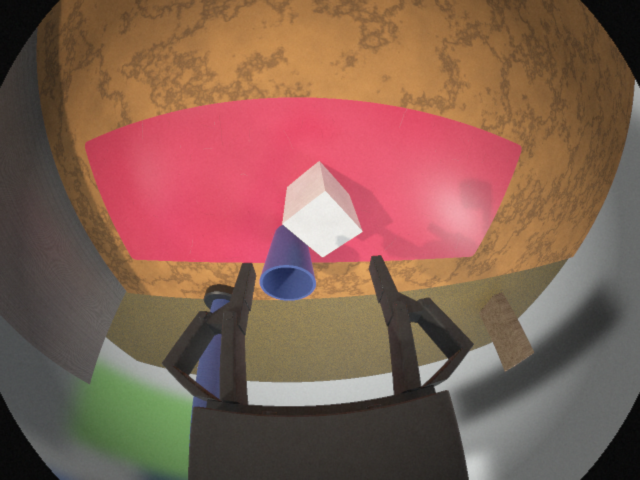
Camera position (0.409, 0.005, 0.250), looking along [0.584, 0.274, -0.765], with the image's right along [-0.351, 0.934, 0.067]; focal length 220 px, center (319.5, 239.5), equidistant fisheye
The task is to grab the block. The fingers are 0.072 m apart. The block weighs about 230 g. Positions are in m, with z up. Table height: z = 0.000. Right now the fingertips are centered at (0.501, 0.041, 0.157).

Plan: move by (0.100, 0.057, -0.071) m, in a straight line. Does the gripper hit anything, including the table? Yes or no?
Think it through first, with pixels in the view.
Path of the gripper's tip: (312, 266) to (327, 286)
Height above the table: 0.157 m to 0.086 m
Nothing is in the way.
Answer: No
